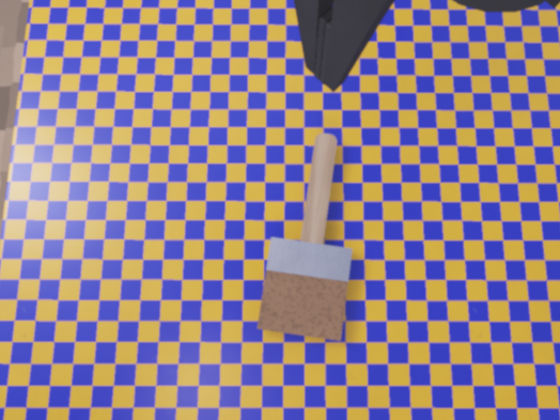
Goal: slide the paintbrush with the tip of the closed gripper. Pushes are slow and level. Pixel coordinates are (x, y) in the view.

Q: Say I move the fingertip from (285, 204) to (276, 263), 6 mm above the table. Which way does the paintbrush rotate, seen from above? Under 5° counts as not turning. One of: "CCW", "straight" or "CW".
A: CCW
